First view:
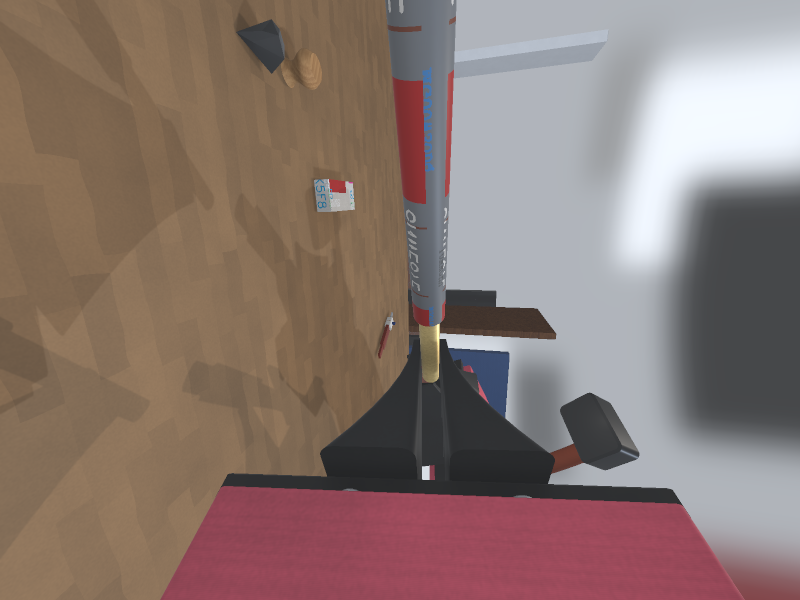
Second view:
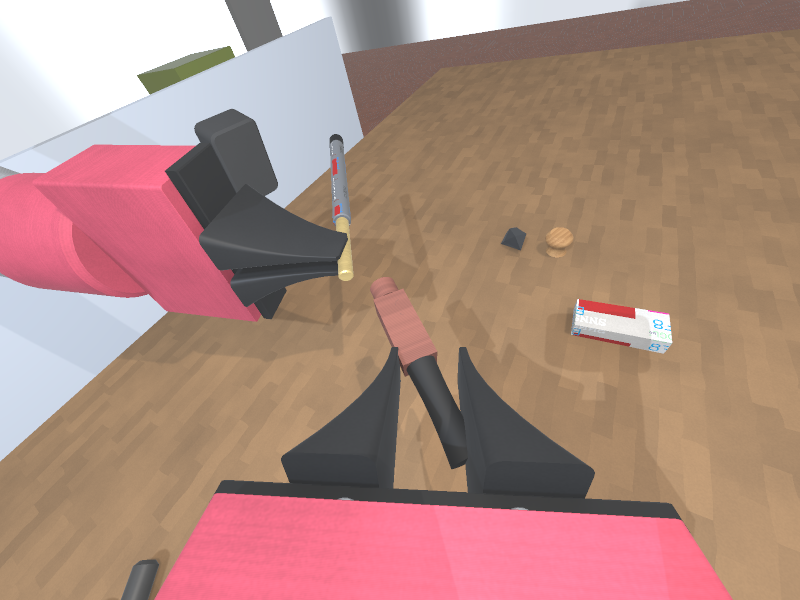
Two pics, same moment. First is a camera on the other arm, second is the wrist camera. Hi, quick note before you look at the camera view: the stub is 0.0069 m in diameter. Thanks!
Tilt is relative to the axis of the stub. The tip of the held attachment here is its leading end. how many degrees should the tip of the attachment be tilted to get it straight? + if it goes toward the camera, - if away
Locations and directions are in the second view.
-2°
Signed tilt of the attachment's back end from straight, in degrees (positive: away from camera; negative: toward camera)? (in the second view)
+2°
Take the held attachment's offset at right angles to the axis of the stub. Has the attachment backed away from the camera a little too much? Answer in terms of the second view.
Yes
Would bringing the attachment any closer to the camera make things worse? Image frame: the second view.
No
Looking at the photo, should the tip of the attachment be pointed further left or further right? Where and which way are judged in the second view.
It should be pointed further right.
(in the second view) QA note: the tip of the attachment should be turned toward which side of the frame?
Right
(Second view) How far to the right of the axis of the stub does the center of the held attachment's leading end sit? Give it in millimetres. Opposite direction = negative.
15.6
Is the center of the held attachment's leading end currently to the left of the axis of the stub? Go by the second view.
no
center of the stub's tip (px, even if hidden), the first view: [430, 375]
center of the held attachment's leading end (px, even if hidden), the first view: [424, 351]
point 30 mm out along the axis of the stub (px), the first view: [431, 403]
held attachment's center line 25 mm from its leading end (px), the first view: [424, 366]
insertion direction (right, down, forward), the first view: [-0.10, -0.64, -0.76]
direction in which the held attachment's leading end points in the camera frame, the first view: [-0.07, -0.45, -0.89]
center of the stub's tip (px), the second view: [346, 276]
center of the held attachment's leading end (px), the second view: [382, 285]
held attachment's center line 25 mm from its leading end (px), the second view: [403, 329]
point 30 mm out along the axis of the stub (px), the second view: [349, 330]
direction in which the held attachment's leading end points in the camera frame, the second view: [-0.37, -0.73, 0.58]
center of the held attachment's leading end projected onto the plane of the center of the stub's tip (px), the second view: [380, 274]
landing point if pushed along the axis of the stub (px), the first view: [424, 343]
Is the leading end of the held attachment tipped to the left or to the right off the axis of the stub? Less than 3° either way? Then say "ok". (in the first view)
ok
